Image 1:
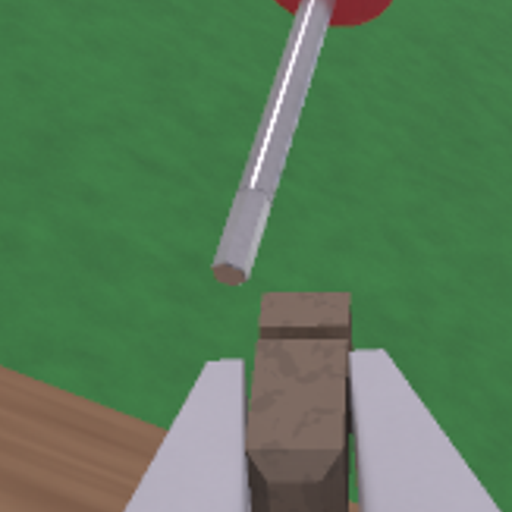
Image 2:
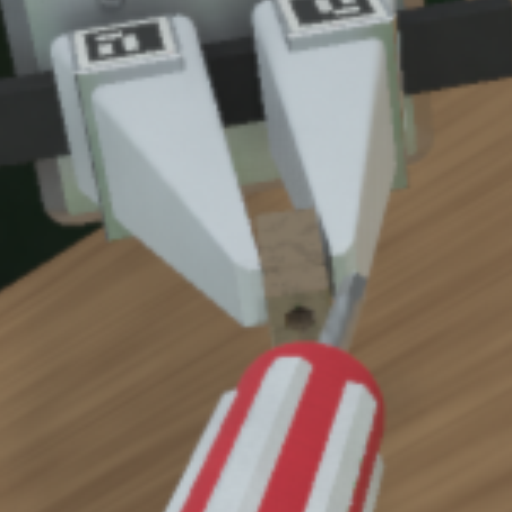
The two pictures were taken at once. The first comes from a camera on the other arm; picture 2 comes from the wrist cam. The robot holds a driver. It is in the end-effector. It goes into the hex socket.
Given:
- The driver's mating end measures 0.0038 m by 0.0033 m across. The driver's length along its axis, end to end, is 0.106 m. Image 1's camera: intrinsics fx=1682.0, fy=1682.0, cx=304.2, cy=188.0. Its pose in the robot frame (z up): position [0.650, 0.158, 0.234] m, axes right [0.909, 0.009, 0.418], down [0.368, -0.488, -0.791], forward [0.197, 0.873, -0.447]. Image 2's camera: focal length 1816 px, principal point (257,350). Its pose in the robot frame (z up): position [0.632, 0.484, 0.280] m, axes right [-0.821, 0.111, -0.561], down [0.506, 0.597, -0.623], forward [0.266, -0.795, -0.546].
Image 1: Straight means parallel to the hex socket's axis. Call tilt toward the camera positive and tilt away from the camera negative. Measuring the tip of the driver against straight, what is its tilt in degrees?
-15°

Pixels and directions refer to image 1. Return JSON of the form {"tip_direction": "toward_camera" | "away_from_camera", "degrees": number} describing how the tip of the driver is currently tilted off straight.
{"tip_direction": "away_from_camera", "degrees": 15}
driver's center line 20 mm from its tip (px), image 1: (276,128)
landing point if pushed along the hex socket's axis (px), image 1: (227,285)
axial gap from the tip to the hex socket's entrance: 1.5 mm
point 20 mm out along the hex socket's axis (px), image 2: (313,405)
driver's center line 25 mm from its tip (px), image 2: (331,350)

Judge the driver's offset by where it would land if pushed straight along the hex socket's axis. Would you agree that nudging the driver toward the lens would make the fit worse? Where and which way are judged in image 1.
Yes

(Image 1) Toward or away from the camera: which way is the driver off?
Toward the camera
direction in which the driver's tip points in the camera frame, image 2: [0.16, -0.34, 0.93]
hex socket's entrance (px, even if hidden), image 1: (308,326)
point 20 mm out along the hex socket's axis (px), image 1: (317,208)

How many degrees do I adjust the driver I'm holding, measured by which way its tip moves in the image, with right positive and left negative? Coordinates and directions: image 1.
9°

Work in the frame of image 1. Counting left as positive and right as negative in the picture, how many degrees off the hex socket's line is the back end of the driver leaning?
-9°

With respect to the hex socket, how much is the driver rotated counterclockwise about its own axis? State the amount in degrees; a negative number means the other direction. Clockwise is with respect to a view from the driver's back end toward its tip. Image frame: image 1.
-6
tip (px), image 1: (229,275)
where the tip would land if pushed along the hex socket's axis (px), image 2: (354,279)
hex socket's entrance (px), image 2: (300,320)
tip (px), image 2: (355,285)
